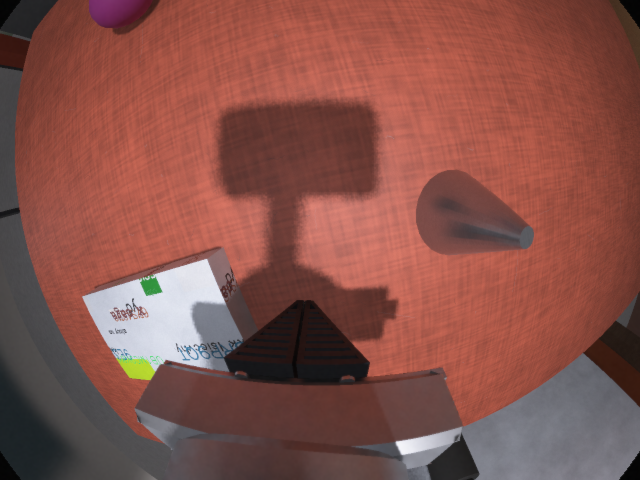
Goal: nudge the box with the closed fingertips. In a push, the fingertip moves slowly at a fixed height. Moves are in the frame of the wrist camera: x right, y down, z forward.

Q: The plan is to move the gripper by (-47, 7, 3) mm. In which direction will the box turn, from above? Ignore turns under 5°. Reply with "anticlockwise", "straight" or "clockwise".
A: straight

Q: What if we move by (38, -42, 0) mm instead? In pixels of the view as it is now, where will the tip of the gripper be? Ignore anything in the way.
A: (380, 225)

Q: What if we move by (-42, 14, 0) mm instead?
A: (229, 328)

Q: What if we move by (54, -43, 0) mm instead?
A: (408, 223)
